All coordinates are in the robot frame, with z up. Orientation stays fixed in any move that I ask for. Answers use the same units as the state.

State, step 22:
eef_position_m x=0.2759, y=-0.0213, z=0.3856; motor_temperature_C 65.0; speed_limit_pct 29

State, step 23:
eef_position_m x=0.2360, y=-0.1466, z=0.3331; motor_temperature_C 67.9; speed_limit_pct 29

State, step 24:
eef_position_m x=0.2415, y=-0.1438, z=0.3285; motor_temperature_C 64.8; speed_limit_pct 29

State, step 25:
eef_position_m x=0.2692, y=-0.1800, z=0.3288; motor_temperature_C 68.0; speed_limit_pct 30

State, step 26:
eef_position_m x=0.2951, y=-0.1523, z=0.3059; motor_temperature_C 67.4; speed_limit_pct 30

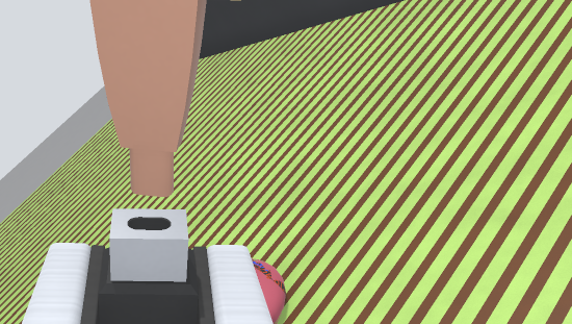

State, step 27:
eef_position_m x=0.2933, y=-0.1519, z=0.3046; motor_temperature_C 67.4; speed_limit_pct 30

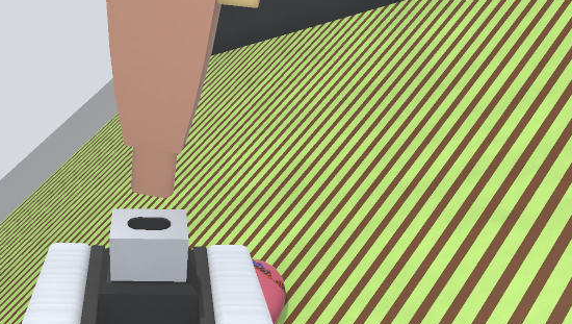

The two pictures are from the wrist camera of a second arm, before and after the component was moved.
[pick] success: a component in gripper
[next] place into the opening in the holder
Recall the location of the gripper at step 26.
x=0.2951, y=-0.1523, z=0.3059

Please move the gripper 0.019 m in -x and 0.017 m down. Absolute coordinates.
x=0.2743, y=-0.1519, z=0.2876
